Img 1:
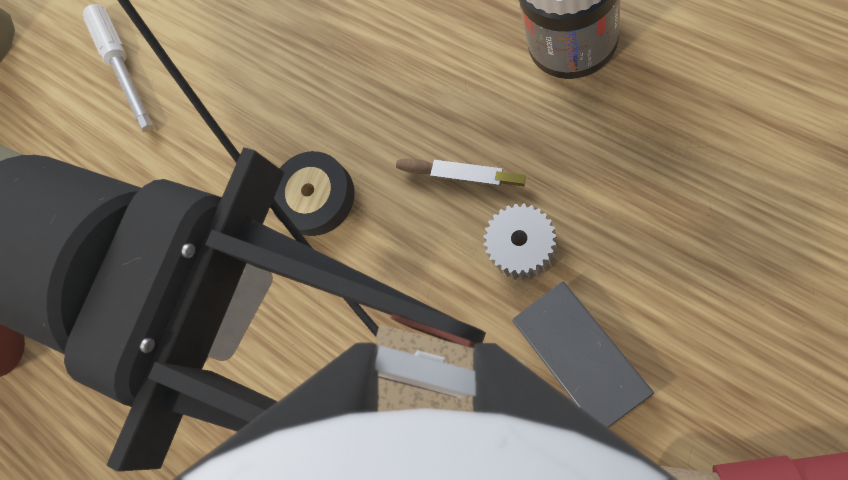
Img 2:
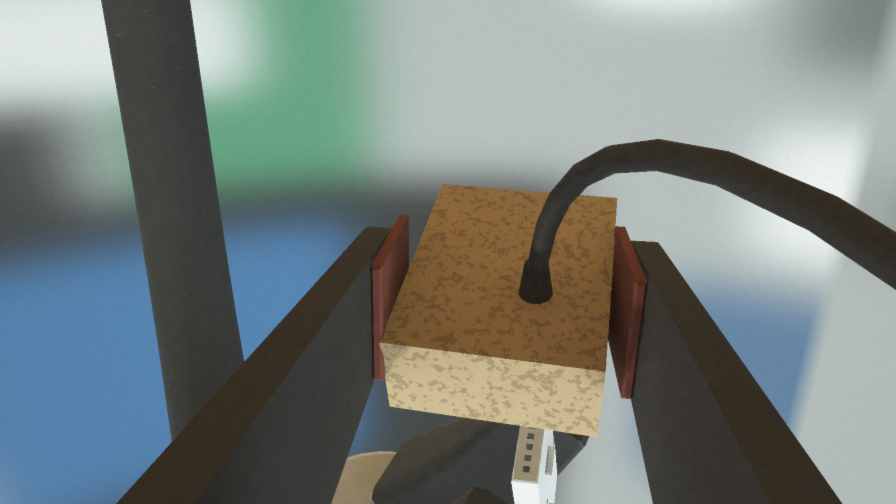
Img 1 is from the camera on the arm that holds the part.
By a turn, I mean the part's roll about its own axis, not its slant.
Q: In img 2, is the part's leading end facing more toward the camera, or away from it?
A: toward

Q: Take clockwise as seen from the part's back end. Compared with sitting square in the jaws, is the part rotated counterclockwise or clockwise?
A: clockwise

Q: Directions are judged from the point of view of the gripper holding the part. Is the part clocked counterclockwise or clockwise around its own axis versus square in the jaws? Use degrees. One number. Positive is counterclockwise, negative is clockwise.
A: -14

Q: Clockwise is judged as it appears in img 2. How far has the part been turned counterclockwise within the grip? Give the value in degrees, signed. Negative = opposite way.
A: 14

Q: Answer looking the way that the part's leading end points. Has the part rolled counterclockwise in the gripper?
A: no
